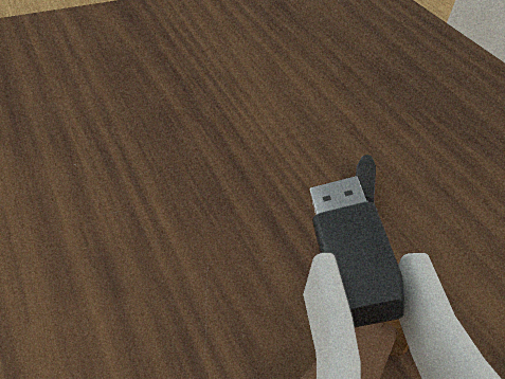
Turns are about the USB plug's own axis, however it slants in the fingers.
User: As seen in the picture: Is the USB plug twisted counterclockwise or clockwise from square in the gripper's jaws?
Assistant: counterclockwise
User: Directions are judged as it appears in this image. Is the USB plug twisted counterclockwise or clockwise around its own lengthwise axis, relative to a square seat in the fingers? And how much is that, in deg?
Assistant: counterclockwise, 19.2 deg
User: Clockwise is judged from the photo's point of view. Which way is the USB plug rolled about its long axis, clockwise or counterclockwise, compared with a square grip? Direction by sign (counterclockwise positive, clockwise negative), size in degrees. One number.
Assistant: 19.2
